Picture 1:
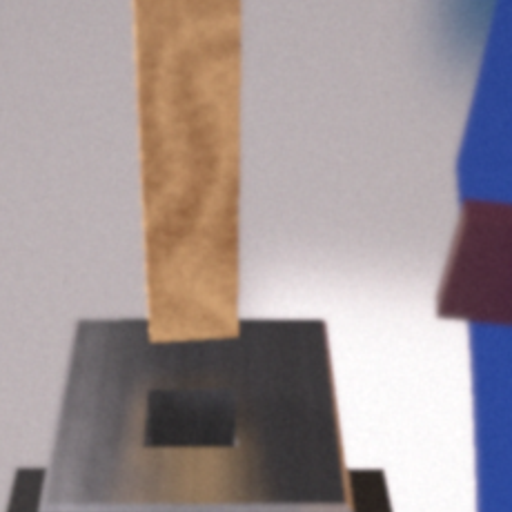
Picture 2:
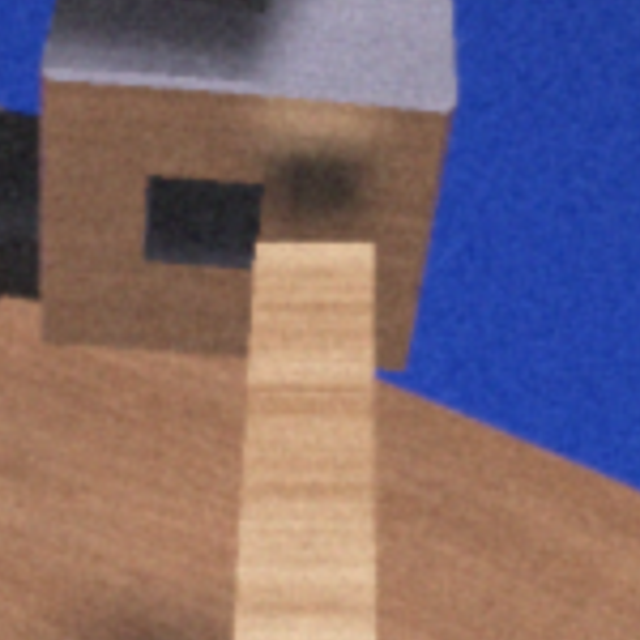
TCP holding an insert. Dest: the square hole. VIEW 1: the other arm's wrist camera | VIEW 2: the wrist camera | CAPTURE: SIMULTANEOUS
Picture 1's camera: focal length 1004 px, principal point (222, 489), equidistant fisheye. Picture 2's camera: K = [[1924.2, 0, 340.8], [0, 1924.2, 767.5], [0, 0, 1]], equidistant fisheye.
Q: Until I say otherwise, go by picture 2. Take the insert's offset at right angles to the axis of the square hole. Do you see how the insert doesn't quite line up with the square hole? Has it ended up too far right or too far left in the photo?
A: It's ended up too far right.
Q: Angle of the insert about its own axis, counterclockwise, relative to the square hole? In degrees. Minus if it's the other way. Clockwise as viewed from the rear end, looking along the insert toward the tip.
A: 6
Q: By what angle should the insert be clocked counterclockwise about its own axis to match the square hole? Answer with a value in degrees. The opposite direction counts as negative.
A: -6
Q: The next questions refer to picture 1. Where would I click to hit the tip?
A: (191, 317)
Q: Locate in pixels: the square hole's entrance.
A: (190, 417)
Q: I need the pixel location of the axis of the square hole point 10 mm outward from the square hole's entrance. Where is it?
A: (188, 341)
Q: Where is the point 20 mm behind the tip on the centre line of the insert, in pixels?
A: (187, 152)
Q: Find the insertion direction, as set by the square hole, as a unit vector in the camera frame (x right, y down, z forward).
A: [0.00, 0.72, 0.70]
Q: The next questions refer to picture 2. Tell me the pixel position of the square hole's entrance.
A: (202, 223)
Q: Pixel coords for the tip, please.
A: (314, 282)
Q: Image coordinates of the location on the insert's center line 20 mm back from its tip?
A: (310, 460)
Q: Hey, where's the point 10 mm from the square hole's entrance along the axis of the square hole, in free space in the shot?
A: (194, 303)
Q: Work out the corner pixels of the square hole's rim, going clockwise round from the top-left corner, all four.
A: (146, 174), (264, 184), (255, 270), (142, 262)
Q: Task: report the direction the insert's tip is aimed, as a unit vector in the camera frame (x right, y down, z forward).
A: [0.01, -0.83, 0.55]
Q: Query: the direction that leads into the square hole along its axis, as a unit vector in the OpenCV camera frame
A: [0.01, -0.83, 0.55]
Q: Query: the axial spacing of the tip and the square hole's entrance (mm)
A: 6
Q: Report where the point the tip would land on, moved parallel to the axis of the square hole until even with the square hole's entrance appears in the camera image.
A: (316, 232)
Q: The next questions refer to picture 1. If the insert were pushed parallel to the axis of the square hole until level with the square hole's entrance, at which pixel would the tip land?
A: (192, 363)
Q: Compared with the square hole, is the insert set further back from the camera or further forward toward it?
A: Further back
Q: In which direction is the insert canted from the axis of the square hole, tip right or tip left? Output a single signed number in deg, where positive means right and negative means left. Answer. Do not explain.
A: 0
